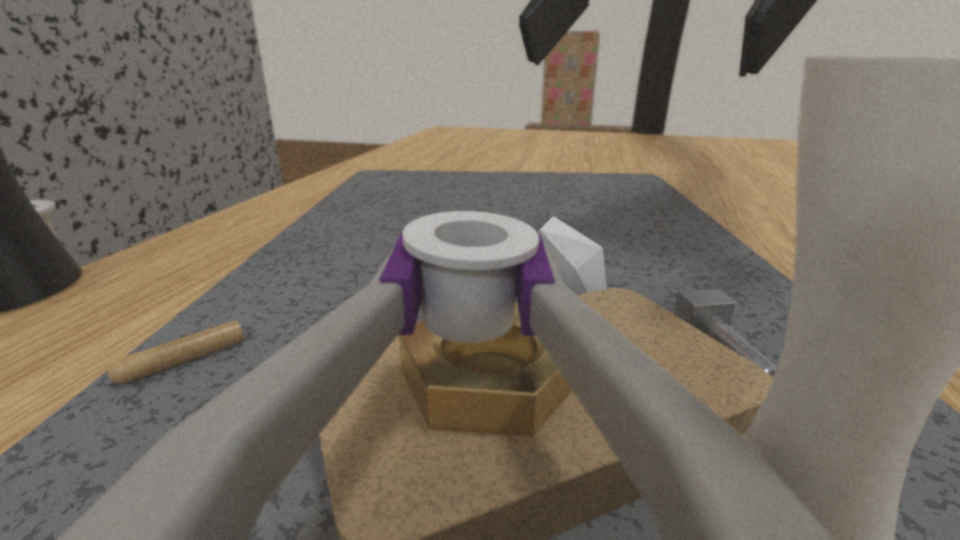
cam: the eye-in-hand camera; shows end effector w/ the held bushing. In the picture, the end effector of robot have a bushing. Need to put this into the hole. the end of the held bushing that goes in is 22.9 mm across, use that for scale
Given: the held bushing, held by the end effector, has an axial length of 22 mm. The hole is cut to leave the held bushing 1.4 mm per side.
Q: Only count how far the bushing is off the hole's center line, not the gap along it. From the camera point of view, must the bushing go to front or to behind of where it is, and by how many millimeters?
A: To behind, 3 mm
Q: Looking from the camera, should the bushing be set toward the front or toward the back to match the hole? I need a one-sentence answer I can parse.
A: It should be set toward the back.
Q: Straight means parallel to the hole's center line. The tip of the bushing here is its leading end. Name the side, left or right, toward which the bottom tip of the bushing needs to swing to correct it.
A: right
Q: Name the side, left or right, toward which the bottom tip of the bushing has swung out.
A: left
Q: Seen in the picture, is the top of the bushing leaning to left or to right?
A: right
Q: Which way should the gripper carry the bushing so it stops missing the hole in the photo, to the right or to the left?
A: It should carry it to the right.
